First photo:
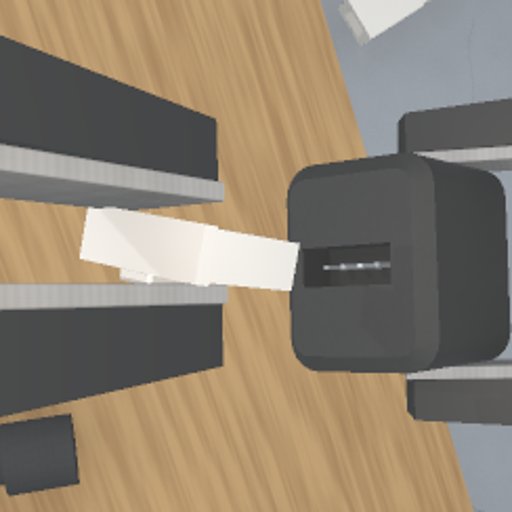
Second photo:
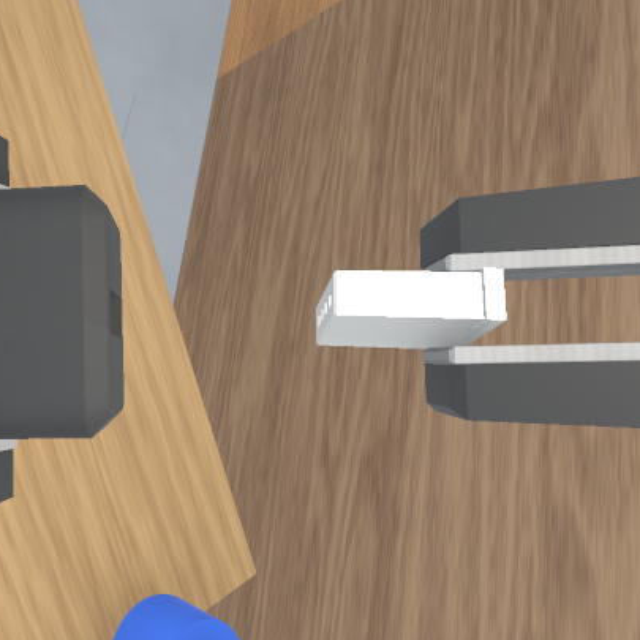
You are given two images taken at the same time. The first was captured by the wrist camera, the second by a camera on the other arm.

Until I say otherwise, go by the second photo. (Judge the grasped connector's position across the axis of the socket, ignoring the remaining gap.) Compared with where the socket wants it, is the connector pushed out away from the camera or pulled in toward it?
Pulled in

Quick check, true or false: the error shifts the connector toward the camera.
True

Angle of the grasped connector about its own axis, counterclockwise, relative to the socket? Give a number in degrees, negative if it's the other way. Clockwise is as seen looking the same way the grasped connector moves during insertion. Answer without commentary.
-12

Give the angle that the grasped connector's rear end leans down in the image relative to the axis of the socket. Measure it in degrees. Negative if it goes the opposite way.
3

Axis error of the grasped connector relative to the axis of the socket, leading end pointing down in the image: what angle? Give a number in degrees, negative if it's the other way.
-3

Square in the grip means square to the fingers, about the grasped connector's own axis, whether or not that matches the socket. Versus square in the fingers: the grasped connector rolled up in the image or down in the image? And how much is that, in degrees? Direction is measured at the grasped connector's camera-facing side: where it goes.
12 degrees up

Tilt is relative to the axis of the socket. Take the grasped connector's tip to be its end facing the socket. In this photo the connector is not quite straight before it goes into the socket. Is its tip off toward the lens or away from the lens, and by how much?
Away from the lens, 3°

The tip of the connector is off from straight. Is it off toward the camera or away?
away

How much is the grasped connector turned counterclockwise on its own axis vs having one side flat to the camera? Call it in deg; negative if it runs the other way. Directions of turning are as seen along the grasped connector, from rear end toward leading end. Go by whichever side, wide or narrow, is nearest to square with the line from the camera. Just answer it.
-16

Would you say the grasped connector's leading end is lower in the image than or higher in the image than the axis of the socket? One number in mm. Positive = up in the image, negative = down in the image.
0
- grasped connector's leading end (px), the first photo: (245, 257)
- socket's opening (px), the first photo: (345, 265)
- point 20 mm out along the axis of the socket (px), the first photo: (258, 263)
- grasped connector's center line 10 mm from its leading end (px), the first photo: (190, 249)
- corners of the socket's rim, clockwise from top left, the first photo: (302, 248), (389, 242), (391, 283), (303, 287)
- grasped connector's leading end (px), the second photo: (324, 310)
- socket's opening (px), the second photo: (116, 315)
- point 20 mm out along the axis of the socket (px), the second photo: (265, 310)
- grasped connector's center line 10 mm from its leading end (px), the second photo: (407, 312)
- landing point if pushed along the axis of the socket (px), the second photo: (113, 316)
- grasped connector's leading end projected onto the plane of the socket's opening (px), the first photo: (366, 261)

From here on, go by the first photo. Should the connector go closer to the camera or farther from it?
Farther

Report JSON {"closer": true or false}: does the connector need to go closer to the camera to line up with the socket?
{"closer": false}
